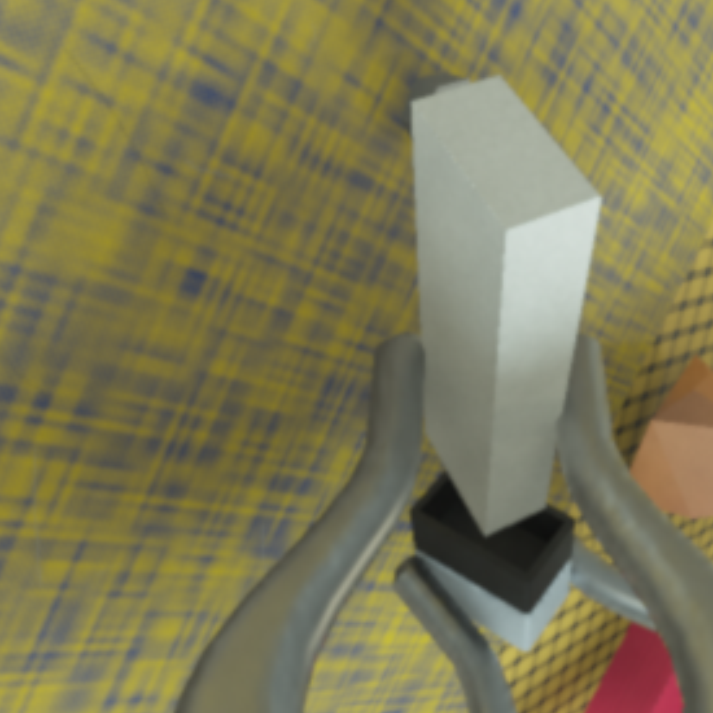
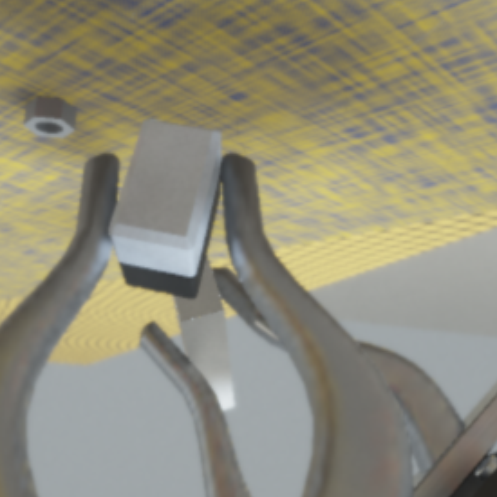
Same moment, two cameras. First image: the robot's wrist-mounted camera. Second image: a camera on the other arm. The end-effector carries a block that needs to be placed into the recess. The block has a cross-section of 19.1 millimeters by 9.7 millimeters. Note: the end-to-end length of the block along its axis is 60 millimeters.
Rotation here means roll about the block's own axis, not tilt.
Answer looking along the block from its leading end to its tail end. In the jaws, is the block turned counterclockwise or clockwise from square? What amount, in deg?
27° clockwise
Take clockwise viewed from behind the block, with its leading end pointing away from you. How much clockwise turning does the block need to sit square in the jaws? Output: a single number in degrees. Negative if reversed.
27
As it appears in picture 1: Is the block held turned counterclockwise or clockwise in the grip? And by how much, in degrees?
27° counterclockwise
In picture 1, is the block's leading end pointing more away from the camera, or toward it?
Away
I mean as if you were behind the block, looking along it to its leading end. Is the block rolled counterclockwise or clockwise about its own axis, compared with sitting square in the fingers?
Counterclockwise
